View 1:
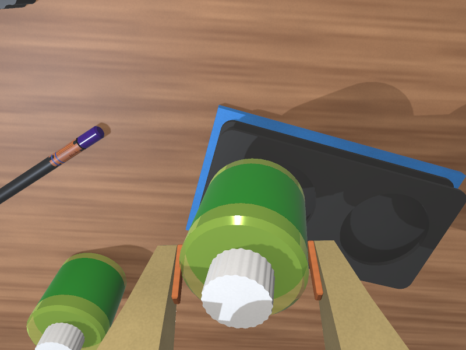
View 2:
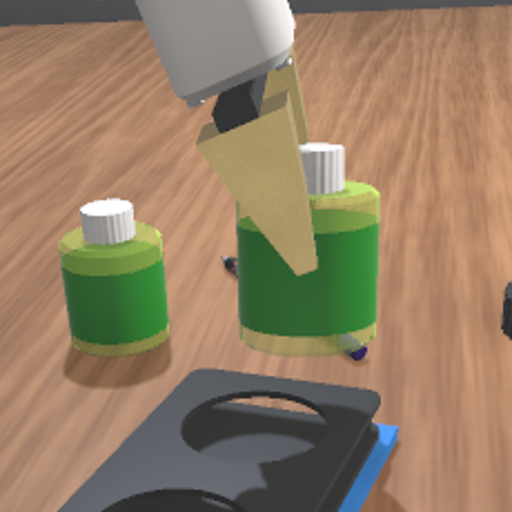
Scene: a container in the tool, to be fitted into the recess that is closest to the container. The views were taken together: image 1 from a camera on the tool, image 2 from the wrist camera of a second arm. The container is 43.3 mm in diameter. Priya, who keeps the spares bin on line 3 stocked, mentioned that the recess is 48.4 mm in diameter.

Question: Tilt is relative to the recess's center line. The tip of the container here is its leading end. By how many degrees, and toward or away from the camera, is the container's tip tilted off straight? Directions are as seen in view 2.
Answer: 8 degrees, toward the camera.
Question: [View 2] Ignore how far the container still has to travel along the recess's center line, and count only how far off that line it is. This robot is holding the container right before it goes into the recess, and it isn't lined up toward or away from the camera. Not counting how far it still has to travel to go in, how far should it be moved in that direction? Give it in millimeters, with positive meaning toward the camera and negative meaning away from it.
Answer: +8.2 mm
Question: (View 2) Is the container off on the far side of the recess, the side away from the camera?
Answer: Yes
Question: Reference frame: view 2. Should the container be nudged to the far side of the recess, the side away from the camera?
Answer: No
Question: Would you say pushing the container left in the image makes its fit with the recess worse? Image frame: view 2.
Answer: No
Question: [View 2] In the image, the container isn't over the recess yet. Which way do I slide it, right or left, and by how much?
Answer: Left, 17.8 mm
